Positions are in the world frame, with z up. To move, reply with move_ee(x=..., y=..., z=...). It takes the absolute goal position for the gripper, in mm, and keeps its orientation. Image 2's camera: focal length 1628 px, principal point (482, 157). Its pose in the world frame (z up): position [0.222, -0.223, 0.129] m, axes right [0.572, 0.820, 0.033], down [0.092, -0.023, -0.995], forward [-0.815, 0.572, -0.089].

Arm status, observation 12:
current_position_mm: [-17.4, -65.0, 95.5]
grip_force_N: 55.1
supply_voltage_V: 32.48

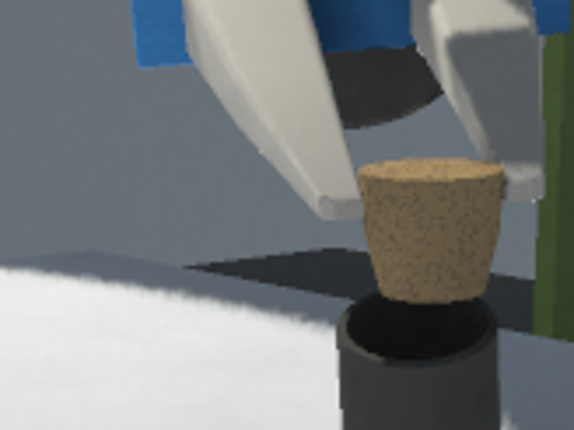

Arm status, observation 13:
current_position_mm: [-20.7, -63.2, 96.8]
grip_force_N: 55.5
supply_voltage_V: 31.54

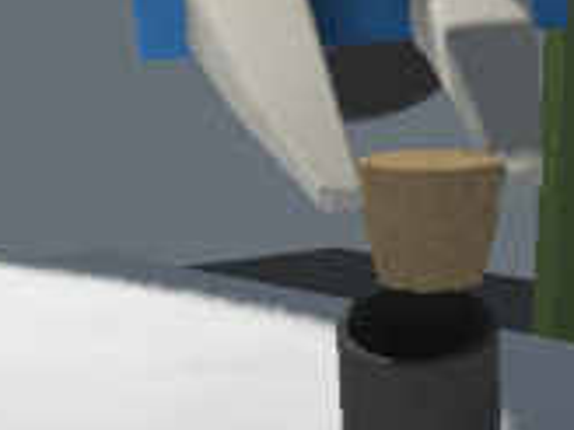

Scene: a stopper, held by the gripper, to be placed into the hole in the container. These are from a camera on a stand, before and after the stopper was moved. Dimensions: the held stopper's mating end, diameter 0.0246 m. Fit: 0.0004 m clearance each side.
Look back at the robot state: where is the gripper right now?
[-20.7, -63.2, 96.8]
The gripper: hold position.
move_ee(x=-20.7, y=-63.2, z=96.8)
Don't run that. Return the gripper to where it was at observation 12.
move_ee(x=-17.4, y=-65.0, z=95.5)
